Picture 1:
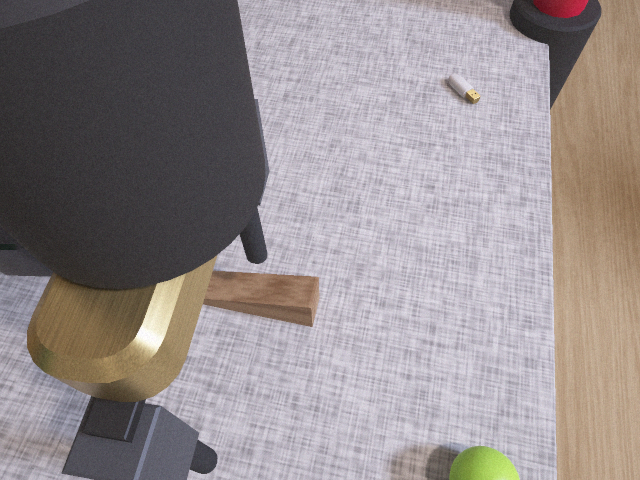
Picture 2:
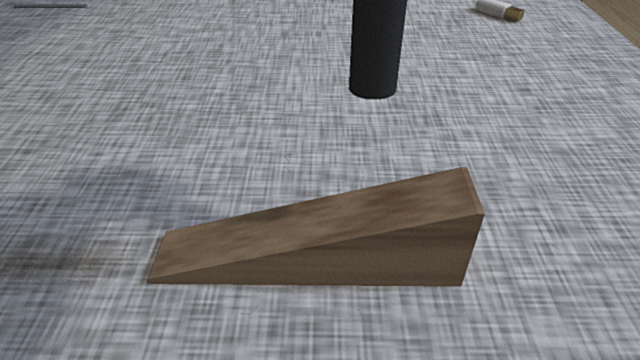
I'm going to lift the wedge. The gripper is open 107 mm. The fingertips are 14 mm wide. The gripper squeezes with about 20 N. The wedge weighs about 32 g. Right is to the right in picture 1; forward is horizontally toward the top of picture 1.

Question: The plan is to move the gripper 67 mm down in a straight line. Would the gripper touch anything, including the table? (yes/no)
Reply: yes
